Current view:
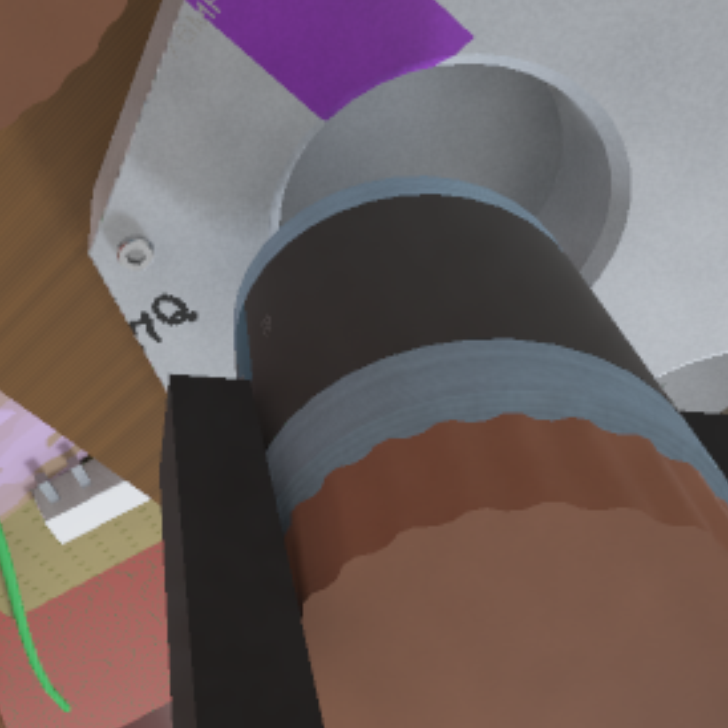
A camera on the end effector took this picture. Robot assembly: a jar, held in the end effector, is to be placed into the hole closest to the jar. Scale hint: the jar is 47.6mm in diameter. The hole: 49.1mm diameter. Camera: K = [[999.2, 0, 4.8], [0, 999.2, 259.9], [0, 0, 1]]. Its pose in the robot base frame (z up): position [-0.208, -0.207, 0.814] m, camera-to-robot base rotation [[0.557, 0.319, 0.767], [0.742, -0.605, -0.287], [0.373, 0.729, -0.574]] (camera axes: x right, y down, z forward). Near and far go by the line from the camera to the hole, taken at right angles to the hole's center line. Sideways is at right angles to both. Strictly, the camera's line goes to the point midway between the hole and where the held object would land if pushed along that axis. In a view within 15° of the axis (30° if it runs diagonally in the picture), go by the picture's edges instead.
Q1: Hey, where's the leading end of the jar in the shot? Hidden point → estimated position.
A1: (395, 316)
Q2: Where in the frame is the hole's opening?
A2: (443, 221)
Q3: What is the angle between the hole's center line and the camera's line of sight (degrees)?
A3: 31 degrees
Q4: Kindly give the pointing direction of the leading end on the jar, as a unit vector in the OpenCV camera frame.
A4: [0.15, -0.47, 0.87]
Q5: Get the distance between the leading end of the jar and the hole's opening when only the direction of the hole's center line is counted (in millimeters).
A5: 12.5 mm
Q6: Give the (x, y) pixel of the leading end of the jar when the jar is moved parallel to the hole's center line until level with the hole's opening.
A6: (376, 276)
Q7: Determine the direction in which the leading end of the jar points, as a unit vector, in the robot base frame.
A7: [0.60, 0.15, -0.79]
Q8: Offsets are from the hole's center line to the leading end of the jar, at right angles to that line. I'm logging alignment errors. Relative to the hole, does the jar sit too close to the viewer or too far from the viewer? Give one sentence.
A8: It sits too far from the viewer.
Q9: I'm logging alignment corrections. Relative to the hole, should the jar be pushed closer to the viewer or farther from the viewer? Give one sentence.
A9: It should be pushed closer to the viewer.
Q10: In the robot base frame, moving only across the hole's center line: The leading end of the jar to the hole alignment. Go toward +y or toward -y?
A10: +y
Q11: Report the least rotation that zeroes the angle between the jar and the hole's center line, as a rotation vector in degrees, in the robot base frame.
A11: [-2, 2, -1]
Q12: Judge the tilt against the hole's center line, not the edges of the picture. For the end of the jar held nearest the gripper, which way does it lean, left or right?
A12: left
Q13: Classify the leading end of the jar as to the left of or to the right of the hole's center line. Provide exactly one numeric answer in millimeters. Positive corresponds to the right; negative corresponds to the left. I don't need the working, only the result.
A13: -12.5
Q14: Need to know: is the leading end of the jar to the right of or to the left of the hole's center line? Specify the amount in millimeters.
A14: Left, 12.5 mm
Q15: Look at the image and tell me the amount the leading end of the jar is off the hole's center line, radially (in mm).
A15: 13.1 mm
